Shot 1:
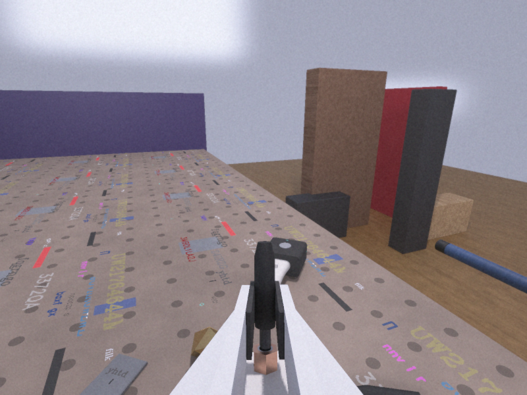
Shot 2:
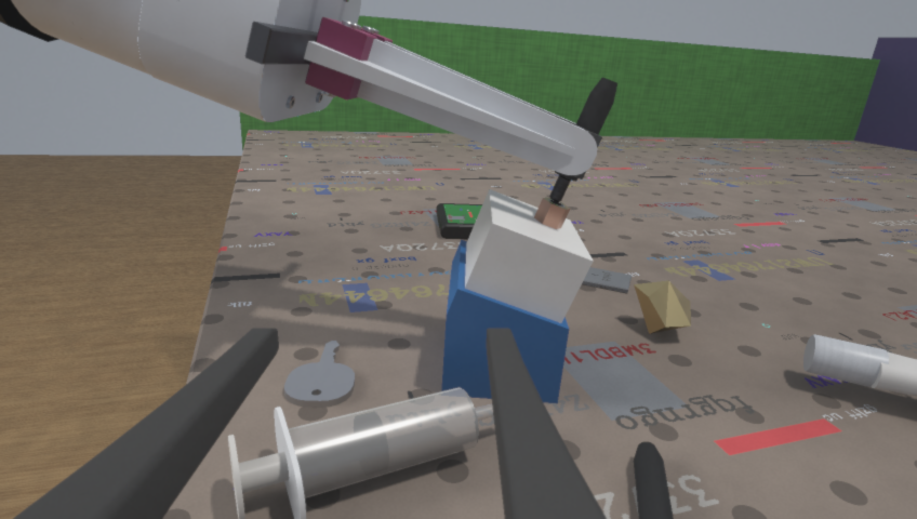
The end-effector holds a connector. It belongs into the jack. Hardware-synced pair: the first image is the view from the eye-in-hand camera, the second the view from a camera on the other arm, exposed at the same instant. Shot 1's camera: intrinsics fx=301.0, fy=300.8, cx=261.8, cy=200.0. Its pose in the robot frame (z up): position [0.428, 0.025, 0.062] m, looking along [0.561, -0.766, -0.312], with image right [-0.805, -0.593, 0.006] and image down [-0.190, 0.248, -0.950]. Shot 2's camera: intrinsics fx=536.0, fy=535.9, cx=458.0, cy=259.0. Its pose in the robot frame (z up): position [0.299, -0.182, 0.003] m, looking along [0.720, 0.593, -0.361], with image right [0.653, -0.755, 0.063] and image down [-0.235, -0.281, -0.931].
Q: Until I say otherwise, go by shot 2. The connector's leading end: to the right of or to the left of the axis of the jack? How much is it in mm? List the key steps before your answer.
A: Tip at (554, 200), jack at (556, 203)
Gap along the axis ≈ 0.9 mm
Pushed straight in, it lands at (553, 202)
Its miss has a component of 3.2 px to the left
Scale that way ≈ 2.37 px/mm
Offset = 3.2 / 2.37 = 1.4 mm
Answer: Left, 1.4 mm
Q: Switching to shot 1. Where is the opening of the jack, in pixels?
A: (265, 348)
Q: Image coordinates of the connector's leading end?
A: (265, 347)
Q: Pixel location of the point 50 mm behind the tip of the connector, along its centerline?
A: (264, 245)
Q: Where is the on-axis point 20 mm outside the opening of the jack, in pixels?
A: (264, 307)
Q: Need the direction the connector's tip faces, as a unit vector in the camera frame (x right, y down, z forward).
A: [0.01, 1.00, 0.02]
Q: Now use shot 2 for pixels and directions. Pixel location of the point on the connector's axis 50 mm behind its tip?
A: (607, 84)
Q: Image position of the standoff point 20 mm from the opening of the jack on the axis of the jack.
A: (577, 159)
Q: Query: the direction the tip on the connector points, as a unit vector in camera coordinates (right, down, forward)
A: [-0.36, 0.87, 0.35]
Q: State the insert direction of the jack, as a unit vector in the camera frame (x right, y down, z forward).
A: [-0.36, 0.87, 0.35]
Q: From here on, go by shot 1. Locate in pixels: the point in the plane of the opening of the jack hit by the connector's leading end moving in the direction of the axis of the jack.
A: (265, 349)
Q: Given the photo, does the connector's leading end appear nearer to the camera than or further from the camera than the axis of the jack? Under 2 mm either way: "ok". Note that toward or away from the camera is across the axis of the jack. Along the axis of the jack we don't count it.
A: ok
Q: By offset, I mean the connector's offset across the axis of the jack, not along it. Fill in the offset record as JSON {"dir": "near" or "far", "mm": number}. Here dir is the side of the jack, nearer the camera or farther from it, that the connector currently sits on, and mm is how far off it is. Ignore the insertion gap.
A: {"dir": "near", "mm": 1.4}
